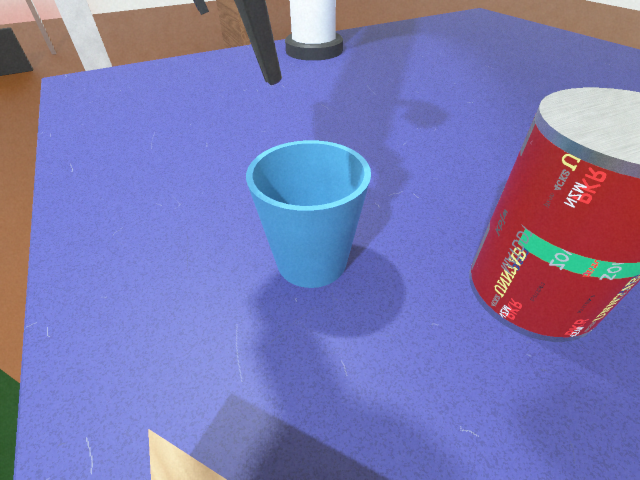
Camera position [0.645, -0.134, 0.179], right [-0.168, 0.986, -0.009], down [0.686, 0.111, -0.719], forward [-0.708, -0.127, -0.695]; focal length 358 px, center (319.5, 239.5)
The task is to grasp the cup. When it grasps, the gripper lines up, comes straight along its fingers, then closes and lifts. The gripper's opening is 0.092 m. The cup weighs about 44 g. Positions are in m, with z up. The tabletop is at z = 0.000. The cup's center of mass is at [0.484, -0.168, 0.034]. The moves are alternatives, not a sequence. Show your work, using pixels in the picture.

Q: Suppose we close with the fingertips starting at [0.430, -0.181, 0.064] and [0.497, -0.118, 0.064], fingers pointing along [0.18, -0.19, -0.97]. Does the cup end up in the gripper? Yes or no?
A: Open fingertips: [306, 134] and [401, 205]
Their height above the table: 0.064 m
Way in: clear.
The fingers overlap it by 0.008 m from their tips.
They meet a corner or a slope.
That's too steep for friction to hold.
Answer: No

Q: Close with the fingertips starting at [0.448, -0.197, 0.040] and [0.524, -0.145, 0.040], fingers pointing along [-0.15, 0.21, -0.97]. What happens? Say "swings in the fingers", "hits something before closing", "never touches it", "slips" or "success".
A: Open fingertips: [278, 178] and [340, 269]
Their height above the table: 0.040 m
Way in: clear.
The fingers overlap it by 0.033 m from their tips.
Width at the pads: 0.062 m
Once gripped, the pads press on it about 10° from head-on.
Weight: about 44 g
Center of mass: [310, 223]
The pads can hold that.
Answer: success
